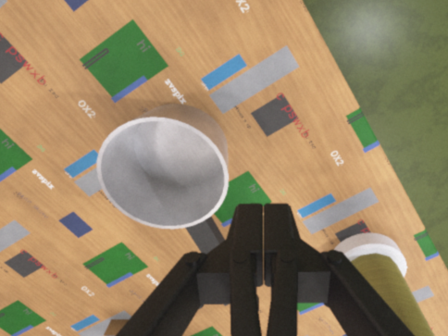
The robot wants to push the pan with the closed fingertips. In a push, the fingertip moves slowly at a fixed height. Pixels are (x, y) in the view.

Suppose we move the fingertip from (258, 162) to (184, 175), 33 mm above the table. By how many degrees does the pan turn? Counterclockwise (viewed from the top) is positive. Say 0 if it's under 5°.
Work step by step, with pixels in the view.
In the view, it goes mostly left.
The center of mass is at (180, 169). Projected to the push's height, it's at (177, 174).
The push's line passes through the center of mass.
Pushing left, through the center of mass, slides it with almost no turn.
Answer: 0
